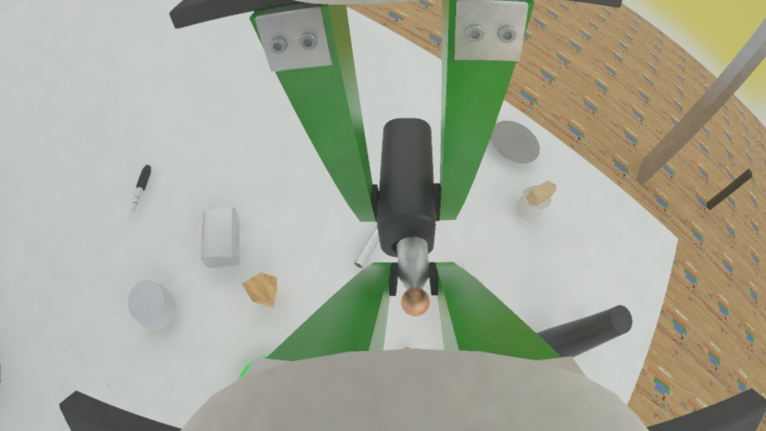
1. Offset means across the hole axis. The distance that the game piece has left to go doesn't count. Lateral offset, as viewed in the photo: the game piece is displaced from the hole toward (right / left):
Right

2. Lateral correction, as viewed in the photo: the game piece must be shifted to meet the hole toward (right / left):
Left

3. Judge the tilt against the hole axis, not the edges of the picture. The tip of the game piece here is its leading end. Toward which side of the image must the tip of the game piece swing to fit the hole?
Right

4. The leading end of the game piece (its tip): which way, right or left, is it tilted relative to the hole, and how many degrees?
Left, 3°

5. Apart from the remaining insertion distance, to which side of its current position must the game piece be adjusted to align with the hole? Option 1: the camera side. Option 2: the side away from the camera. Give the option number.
2

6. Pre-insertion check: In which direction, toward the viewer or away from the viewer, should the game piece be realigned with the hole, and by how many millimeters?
Away from the viewer, 7.5 mm
